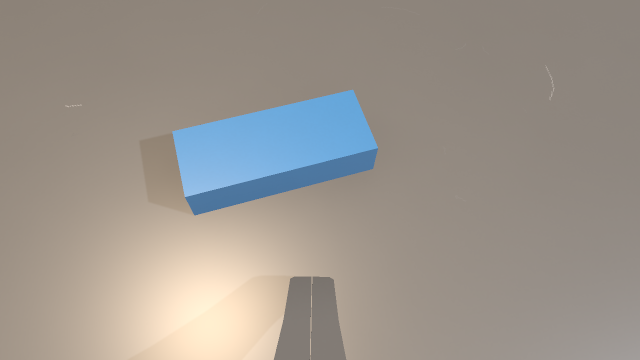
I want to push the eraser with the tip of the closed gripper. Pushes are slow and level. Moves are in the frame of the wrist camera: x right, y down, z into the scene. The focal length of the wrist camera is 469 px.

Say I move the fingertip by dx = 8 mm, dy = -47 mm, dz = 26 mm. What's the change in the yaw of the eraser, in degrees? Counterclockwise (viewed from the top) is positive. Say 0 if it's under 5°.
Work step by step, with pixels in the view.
The push goes from (311, 282) to (338, 118).
In the view, it goes mostly up.
The center of mass is at (276, 150).
The push's line passes right of the center of mass.
Pushing up, right of the center of mass, turns it counterclockwise.
Answer: 31
